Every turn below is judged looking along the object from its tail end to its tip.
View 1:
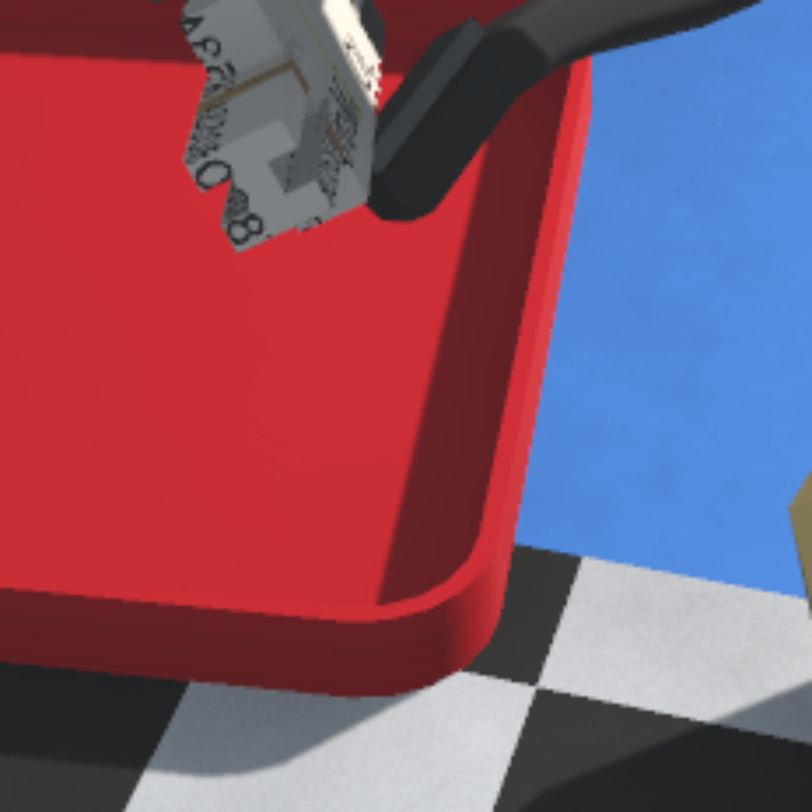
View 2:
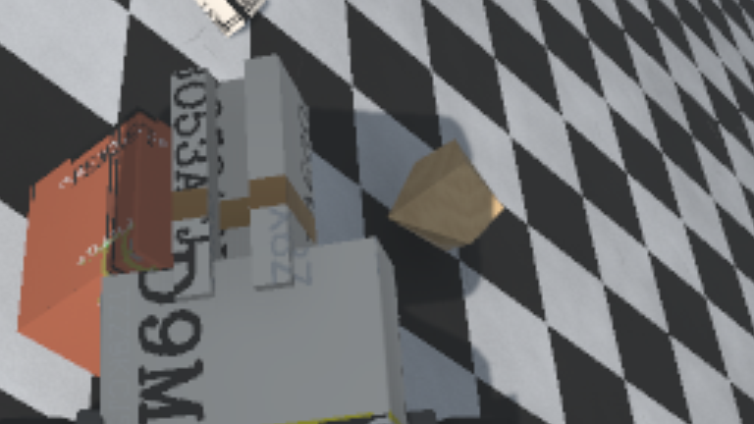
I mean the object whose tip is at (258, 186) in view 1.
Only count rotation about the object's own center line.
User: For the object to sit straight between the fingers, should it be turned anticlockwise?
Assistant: No

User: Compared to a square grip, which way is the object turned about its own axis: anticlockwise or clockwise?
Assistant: Anticlockwise
